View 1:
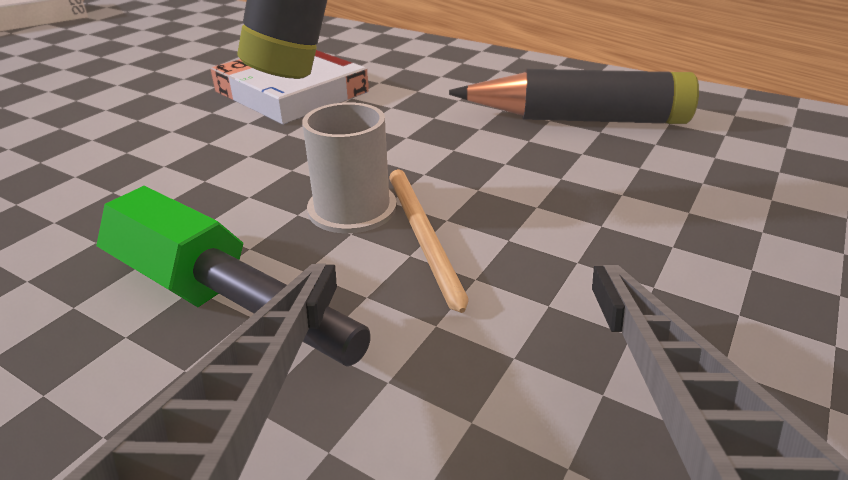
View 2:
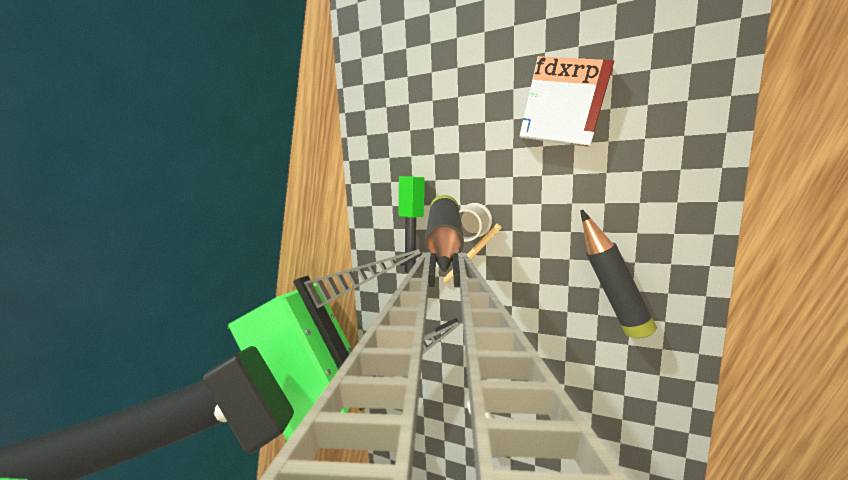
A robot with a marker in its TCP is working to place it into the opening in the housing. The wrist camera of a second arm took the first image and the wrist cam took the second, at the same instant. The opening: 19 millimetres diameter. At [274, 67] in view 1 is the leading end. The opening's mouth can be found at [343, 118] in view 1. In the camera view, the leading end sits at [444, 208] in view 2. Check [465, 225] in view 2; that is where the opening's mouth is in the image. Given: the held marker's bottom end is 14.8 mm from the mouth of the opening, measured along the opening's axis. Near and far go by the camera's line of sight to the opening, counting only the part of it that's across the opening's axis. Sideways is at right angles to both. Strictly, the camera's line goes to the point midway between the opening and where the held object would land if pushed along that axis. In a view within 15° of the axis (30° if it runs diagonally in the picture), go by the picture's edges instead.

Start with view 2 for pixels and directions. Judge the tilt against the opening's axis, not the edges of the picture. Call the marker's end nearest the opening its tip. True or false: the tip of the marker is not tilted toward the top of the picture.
False
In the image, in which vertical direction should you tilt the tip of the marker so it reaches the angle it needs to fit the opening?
Down
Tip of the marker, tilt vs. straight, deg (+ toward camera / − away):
-12.3°
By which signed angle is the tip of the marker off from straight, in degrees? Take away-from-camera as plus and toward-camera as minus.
+12.3°
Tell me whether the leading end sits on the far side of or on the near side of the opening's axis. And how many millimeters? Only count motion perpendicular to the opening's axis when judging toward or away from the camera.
Far side, 4.0 mm
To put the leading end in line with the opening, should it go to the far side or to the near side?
Near side
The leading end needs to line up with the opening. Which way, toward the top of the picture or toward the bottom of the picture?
Down
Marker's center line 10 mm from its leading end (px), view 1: [282, 26]
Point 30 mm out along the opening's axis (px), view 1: [332, 0]
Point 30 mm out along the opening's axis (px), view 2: [452, 232]
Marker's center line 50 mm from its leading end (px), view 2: [444, 236]
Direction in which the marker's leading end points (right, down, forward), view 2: [0.06, -0.36, 0.93]
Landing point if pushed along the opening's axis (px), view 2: [451, 206]
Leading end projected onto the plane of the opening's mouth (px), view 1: [282, 122]
